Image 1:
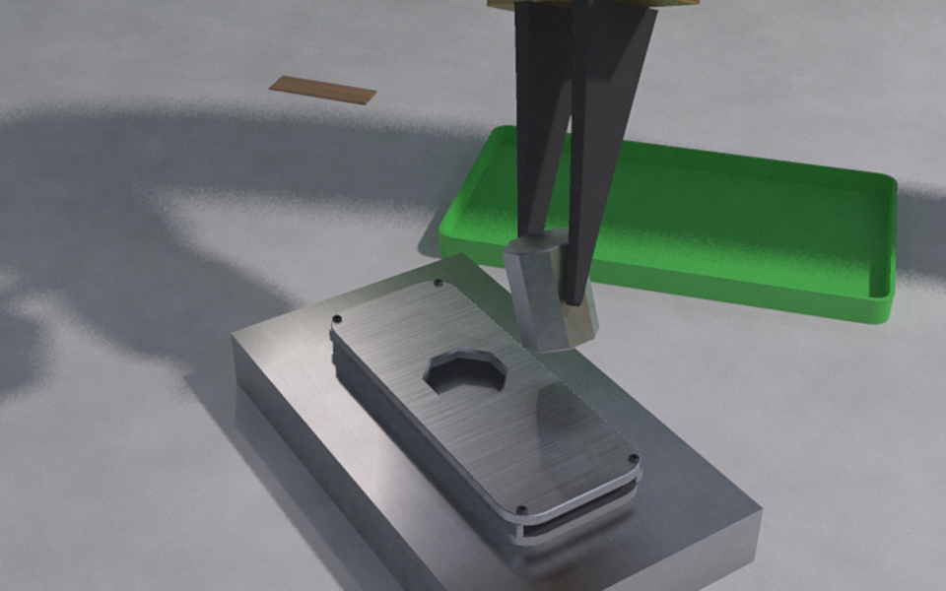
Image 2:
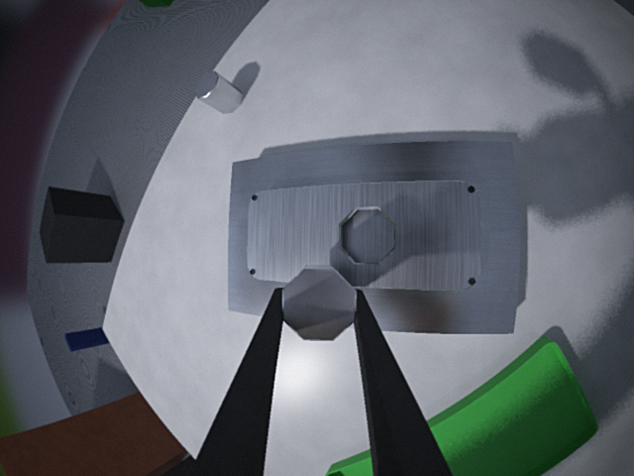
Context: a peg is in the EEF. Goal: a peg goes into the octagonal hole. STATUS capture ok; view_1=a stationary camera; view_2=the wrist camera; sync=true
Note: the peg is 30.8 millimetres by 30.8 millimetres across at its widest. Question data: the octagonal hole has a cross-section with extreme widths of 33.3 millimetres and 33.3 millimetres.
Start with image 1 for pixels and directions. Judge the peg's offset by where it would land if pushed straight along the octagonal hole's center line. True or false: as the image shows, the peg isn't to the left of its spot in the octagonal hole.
True
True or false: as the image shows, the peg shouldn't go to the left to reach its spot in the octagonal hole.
False
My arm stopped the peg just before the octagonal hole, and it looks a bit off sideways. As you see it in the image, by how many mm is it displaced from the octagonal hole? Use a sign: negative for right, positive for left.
-40.0 mm
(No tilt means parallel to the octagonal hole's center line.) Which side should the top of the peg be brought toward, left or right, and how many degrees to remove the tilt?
Right, 13°
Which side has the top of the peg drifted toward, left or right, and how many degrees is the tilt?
Left, 13°
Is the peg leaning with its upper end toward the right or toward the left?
Its upper end is leaning toward the left.
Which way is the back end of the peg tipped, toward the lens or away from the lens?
Away from the lens
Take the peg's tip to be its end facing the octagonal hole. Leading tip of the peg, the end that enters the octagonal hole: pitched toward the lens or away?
Toward the lens
